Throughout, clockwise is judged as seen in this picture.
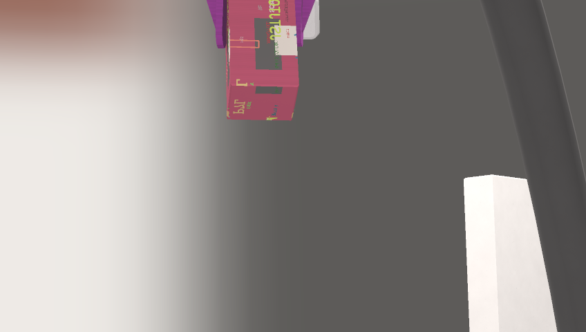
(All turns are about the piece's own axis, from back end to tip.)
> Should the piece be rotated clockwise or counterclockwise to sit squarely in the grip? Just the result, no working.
Counterclockwise
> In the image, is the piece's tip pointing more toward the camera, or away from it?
Toward
